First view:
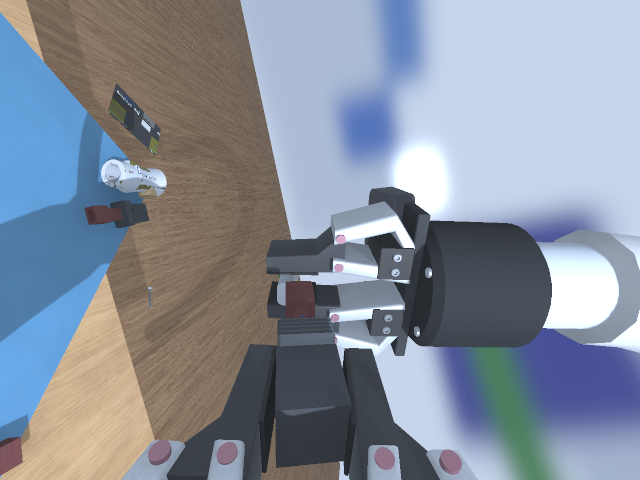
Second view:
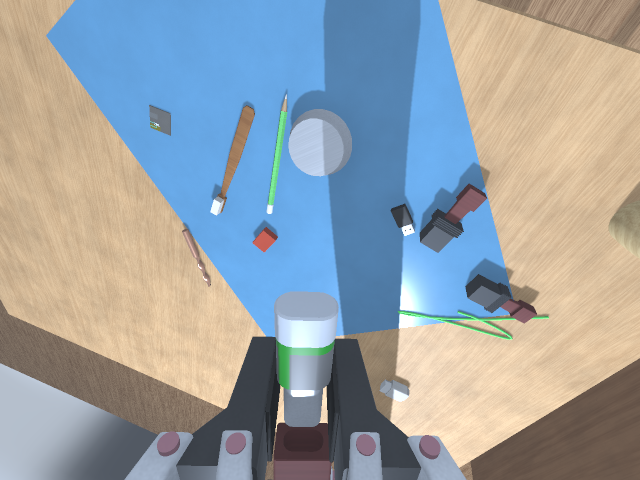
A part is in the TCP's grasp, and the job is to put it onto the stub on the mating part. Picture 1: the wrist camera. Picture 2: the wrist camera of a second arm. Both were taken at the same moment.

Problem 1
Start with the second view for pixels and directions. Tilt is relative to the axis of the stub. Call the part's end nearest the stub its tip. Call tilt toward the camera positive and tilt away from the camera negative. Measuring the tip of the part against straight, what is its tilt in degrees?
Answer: -7°

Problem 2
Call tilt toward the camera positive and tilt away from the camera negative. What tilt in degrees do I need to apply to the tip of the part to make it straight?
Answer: +7°

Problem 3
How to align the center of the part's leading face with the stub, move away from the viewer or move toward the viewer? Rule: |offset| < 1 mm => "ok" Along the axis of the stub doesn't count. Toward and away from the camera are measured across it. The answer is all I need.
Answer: Away

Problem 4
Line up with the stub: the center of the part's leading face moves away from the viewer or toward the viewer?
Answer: Away

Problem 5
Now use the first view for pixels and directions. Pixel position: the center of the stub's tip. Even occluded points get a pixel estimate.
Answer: [284, 294]

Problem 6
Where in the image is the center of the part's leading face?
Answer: [298, 297]

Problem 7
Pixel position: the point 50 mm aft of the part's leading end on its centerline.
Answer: [306, 375]

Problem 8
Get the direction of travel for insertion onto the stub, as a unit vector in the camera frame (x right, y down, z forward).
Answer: [0.00, -0.36, 0.93]

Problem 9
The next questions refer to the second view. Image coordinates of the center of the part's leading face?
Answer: [303, 440]

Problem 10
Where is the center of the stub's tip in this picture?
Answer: [302, 416]

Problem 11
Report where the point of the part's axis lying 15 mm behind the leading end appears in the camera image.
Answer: [302, 469]

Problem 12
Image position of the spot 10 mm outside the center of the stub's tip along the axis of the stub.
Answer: [301, 432]

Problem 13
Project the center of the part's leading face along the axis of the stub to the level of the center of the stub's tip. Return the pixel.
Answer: [303, 438]

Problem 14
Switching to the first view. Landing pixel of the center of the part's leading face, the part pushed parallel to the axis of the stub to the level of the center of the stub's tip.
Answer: [298, 296]
